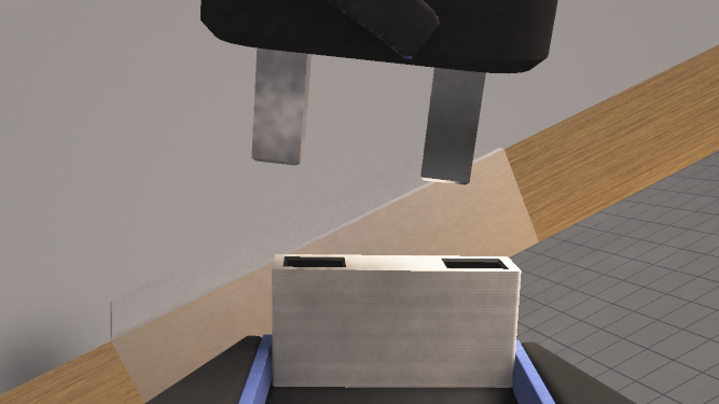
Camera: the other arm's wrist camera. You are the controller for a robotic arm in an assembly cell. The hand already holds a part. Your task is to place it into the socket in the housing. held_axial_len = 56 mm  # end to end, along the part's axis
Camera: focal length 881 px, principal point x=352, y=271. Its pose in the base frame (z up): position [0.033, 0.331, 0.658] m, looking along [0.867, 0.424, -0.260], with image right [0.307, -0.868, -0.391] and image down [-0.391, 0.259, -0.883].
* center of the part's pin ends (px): x=360, y=169
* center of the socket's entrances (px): x=394, y=262
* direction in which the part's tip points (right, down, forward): [-0.09, 0.92, 0.39]
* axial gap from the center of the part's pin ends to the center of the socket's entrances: 13 mm
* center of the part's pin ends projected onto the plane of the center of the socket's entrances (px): x=358, y=266
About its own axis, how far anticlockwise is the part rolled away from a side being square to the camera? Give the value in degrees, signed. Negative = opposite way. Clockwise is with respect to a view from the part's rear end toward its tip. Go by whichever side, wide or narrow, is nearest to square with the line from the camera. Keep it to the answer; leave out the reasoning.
-3
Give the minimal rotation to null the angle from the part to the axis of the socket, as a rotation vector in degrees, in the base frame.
[-7, 6, 4]
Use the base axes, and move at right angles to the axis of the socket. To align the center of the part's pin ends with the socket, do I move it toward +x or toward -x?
+x
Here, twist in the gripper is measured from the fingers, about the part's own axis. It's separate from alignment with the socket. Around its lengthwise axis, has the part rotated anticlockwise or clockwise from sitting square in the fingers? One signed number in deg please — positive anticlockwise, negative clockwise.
-7
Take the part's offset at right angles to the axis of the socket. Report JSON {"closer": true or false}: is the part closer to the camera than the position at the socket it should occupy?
{"closer": true}
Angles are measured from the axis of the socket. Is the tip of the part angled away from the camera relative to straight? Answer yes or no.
yes
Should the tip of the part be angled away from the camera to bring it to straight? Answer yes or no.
no
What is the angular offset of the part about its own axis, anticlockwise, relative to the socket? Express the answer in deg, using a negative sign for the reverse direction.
-7
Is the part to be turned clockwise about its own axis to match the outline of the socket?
no
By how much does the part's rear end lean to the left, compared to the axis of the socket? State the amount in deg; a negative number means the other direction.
-4
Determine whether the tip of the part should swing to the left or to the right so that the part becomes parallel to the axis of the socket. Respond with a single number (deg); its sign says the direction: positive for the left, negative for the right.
-4
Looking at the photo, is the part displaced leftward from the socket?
Yes
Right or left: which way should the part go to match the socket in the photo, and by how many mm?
Right, 5 mm
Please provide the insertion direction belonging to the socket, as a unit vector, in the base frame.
[-0.18, 0.37, -0.91]
